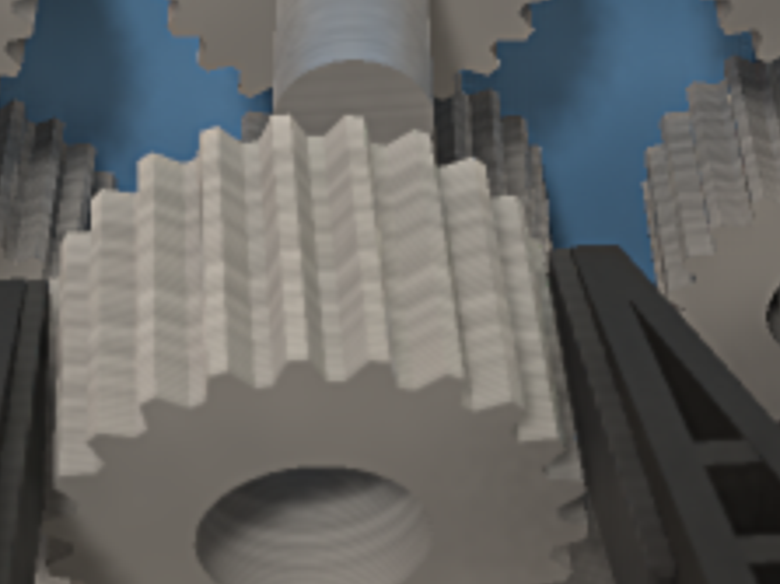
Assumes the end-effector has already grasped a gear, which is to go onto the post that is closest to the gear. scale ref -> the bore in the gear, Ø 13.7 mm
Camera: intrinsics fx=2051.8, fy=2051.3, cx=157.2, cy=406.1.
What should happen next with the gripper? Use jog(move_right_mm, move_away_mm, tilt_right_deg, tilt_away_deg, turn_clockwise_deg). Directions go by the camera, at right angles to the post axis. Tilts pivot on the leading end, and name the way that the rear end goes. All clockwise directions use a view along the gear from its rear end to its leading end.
jog(3.5, -0.8, -4, -2, 0)
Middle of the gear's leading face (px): (296, 300)
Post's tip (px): (352, 124)
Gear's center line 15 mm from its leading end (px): (309, 486)
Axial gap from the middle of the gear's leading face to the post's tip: 16 mm
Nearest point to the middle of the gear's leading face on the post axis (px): (353, 292)
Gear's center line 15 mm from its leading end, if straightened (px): (292, 480)
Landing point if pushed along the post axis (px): (300, 133)
